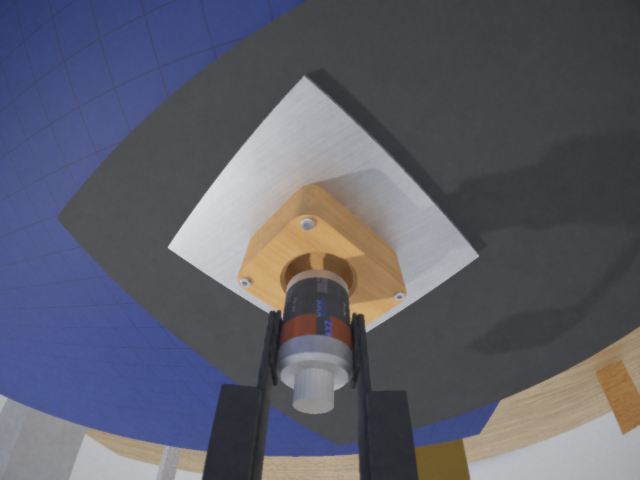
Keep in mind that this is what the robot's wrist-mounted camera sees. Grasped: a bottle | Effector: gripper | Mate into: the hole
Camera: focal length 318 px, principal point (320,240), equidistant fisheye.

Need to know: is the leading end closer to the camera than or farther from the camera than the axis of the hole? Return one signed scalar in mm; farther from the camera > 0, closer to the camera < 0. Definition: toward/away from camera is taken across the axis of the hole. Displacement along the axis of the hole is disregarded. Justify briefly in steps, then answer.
Leading end at (317,289), hole at (318,282)
Gap along the axis ≈ 1.1 mm
Pushed straight in, it lands at (317,288)
Its miss has a component of 6.2 px farther from the camera
Scale that way ≈ 1.51 px/mm
Offset = 6.2 / 1.51 = 4.1 mm
Answer: 4.1
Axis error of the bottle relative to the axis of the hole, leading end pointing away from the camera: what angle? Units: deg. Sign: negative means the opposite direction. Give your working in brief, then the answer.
Leading end at (317,289)
50 mm back along its center line: (314,380)
If it were straight, that would be at (314,380)
The difference has a component of 0.0 px closer to the camera
At about 1.27 px/mm, that's 0.0 / 1.27 = 0.0 mm
Its back end leans asin(0.0 / 50) = 0° that way
Answer: 0
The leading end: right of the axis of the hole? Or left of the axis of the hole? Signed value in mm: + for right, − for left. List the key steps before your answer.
Leading end at (317,289), hole at (318,282)
Gap along the axis ≈ 1.1 mm
Pushed straight in, it lands at (317,288)
Its miss has a component of 0.8 px left
Scale that way ≈ 2.07 px/mm
Offset = 0.8 / 2.07 = 0.4 mm
Answer: -0.4
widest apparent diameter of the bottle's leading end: 53 px
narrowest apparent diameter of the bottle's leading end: 38 px
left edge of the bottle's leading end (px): (291,288)
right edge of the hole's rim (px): (353,283)
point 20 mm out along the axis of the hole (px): (317,313)
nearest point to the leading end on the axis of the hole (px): (318,283)
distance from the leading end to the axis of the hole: 4.1 mm
